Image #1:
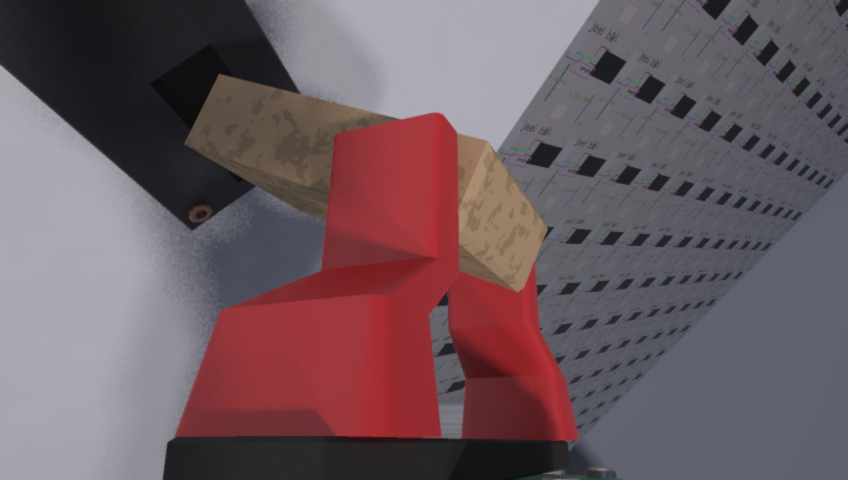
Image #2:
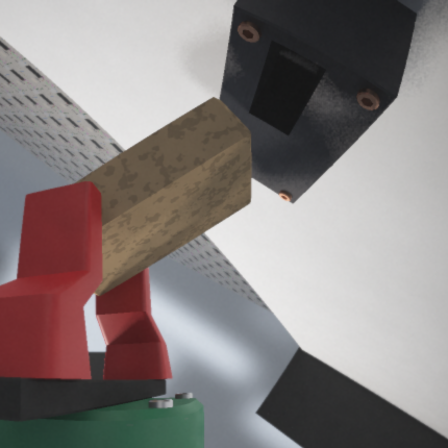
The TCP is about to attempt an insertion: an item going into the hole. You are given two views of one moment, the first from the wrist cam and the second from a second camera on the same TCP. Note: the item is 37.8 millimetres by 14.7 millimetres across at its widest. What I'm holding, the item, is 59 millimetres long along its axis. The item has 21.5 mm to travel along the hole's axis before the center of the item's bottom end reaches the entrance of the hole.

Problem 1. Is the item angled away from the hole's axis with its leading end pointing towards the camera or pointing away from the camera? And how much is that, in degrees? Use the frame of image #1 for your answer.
away, 6°
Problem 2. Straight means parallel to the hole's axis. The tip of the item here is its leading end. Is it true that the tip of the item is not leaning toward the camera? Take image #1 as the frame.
Yes
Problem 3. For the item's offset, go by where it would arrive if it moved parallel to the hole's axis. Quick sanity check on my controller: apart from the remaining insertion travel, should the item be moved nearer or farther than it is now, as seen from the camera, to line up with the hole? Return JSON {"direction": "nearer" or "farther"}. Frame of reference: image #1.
{"direction": "farther"}
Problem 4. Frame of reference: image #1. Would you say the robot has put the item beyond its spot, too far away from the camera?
No
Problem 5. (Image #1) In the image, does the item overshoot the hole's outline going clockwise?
No.
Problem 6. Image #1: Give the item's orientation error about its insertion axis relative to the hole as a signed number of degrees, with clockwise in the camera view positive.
-14°
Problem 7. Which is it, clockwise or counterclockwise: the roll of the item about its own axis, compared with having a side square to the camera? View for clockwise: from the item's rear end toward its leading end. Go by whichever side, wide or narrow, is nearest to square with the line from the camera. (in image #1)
clockwise
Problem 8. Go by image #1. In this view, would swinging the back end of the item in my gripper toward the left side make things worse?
No
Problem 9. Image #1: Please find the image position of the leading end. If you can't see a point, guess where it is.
(261, 149)
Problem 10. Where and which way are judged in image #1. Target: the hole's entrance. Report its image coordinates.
(225, 120)
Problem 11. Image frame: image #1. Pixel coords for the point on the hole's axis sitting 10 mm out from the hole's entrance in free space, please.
(242, 144)
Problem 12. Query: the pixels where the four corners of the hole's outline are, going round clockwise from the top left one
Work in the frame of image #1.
(149, 83), (209, 43), (285, 150), (238, 183)
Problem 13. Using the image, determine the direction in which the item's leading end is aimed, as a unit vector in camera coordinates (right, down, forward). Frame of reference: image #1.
[-0.83, -0.30, 0.47]
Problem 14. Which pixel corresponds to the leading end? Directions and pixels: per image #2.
(238, 153)
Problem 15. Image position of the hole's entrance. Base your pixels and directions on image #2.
(282, 93)
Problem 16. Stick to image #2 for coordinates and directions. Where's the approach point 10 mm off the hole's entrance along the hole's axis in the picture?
(269, 118)
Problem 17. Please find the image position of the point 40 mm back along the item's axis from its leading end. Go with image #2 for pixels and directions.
(120, 227)
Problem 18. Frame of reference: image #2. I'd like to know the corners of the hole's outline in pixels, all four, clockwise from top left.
(271, 39), (326, 69), (288, 136), (248, 112)
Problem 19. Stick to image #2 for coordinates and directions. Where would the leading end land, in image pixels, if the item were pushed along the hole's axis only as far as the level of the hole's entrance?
(268, 100)
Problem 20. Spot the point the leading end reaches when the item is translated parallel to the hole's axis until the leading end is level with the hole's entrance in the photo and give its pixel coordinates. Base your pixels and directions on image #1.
(222, 95)
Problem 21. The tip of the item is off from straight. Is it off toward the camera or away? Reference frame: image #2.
toward
